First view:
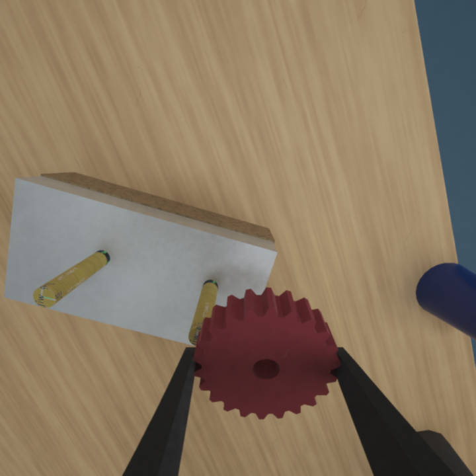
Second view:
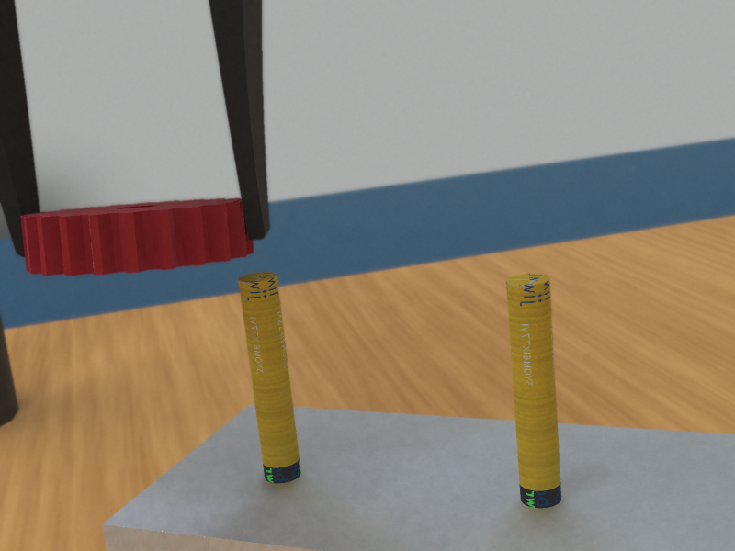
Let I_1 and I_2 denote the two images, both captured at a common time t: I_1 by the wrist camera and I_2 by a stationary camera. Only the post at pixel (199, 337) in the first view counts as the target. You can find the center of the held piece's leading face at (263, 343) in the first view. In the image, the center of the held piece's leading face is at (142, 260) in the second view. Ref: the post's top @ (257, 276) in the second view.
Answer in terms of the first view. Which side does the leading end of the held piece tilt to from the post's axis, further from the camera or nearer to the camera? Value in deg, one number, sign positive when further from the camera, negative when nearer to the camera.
-8
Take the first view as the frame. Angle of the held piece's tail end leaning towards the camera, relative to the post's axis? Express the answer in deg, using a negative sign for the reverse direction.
-8
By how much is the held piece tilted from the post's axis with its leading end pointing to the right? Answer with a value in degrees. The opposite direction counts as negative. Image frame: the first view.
1
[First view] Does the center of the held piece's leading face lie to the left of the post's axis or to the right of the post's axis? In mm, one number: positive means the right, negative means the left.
27.1
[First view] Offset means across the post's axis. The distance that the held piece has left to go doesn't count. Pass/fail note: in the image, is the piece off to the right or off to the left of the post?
Off to the right
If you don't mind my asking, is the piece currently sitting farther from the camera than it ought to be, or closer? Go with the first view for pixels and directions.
closer
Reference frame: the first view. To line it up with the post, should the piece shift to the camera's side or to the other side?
the other side
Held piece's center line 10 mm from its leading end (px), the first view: (265, 363)
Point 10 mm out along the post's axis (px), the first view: (195, 352)
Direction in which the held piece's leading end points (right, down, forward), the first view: [0.02, -0.38, 0.93]
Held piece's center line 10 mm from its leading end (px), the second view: (139, 219)
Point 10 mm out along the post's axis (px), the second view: (252, 236)
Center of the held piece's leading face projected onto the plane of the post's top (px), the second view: (146, 286)
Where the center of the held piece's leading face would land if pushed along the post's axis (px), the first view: (262, 334)
